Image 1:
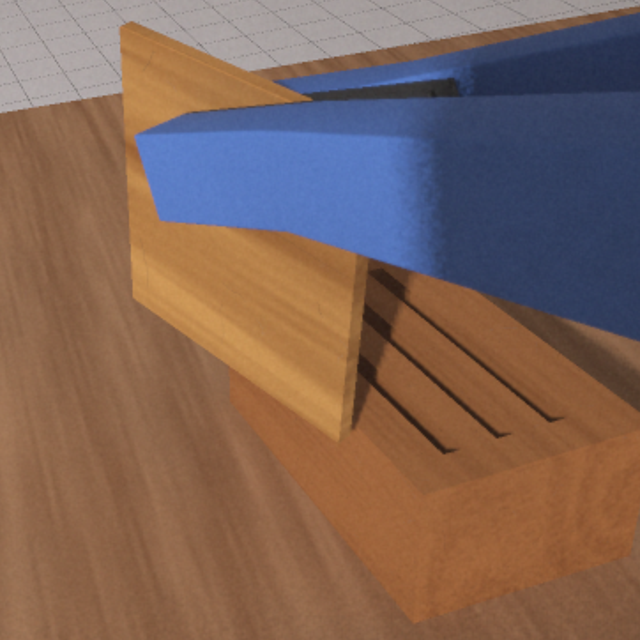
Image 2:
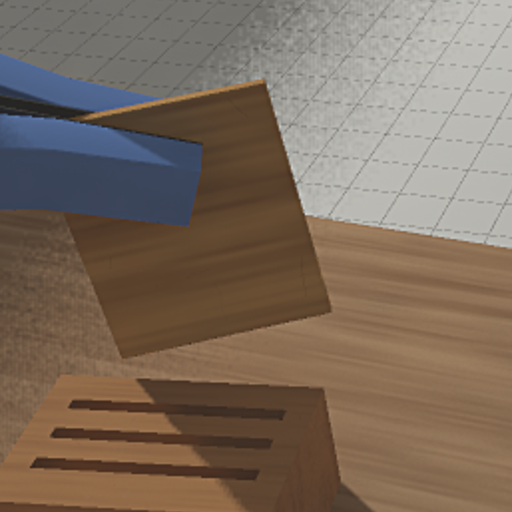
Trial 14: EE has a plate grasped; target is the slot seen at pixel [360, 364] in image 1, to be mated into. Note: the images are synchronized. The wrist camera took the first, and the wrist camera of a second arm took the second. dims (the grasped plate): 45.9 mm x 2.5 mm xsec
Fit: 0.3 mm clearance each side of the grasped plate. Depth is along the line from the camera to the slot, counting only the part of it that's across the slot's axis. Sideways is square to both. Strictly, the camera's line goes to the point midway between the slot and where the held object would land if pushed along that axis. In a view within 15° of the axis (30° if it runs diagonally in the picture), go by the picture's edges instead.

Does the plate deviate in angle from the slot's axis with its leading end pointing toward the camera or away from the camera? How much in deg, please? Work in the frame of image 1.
6° away

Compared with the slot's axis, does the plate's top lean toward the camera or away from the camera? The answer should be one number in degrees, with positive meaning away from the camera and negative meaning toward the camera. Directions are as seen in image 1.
-6

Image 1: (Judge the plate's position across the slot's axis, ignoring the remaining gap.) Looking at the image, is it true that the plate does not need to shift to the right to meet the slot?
No

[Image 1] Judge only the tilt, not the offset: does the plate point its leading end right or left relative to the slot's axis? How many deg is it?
2° left

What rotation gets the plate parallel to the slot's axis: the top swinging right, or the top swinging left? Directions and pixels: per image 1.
left

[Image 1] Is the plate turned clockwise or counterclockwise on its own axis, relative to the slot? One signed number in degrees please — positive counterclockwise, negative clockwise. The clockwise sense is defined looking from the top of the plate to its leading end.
18

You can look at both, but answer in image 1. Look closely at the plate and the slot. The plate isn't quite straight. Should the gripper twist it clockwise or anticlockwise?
clockwise
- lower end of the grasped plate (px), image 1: (231, 361)
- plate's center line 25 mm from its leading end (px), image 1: (233, 246)
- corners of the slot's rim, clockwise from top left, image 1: (279, 296), (294, 291), (462, 448), (443, 454)
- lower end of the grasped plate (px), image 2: (228, 333)
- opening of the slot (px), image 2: (176, 409)
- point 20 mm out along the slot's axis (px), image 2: (156, 334)
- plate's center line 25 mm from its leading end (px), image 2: (195, 238)
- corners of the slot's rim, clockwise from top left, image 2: (73, 398), (286, 410), (282, 420), (67, 408)
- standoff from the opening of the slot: 4.1 mm
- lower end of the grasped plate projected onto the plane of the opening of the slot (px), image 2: (231, 347)
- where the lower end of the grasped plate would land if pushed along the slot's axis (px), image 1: (232, 380)
